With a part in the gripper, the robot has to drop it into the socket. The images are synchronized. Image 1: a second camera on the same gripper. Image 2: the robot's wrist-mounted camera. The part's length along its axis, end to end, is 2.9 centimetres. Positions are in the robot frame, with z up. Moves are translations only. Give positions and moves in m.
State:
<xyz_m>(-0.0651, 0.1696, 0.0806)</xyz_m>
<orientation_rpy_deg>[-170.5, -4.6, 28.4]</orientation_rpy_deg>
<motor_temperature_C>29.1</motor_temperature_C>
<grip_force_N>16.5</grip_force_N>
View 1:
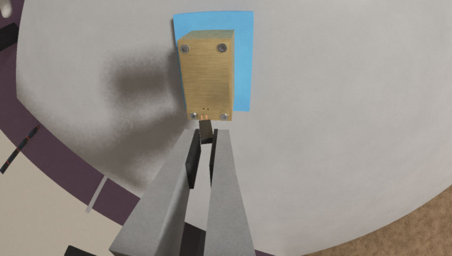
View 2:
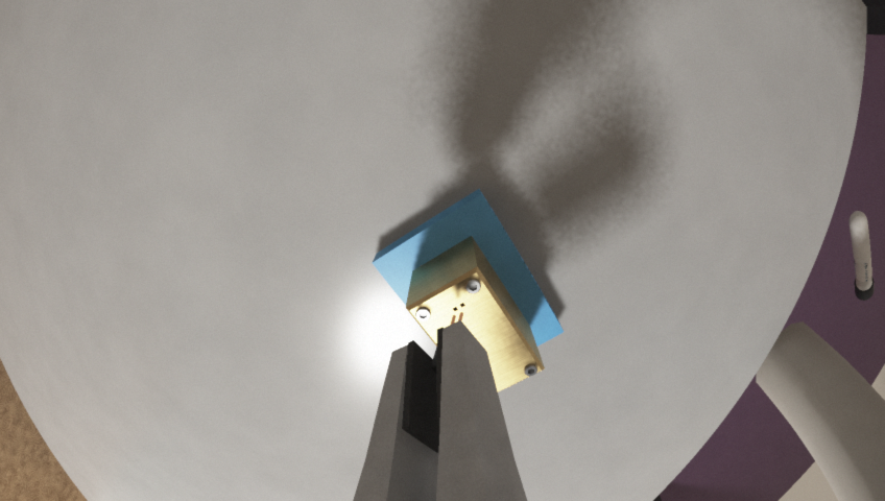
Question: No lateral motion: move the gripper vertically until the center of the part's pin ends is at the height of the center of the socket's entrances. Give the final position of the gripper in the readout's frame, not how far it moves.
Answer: (-0.0651, 0.1696, 0.0736)
